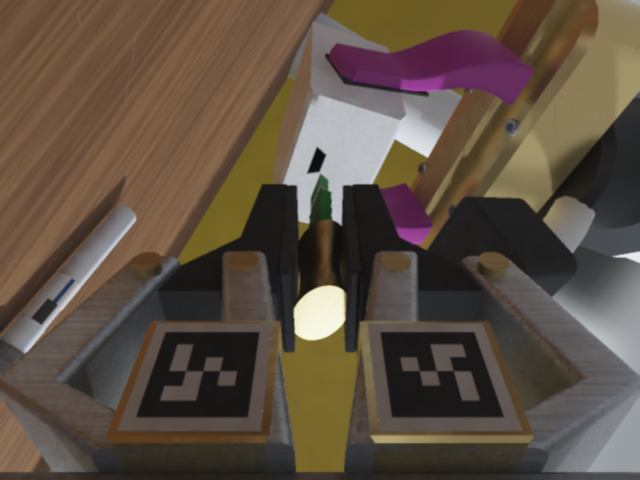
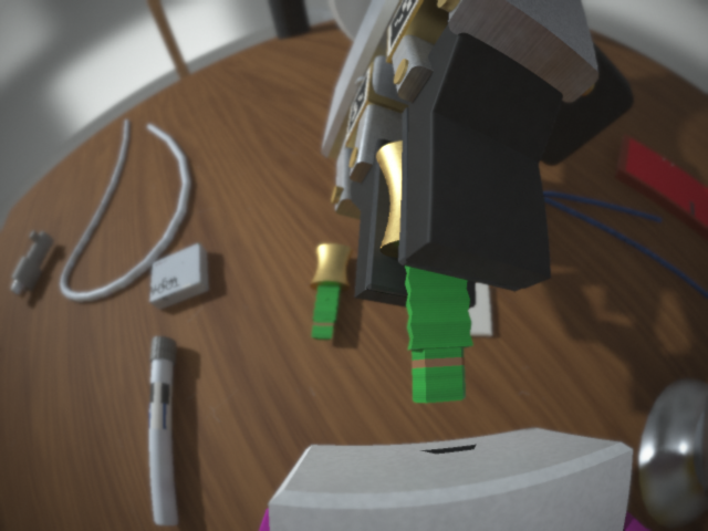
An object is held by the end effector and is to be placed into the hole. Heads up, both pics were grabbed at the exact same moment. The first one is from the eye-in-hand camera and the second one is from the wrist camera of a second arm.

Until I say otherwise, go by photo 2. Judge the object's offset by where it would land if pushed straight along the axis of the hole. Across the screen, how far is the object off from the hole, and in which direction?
1.3 mm to the left
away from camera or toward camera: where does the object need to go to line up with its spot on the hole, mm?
away from camera, 1.8 mm
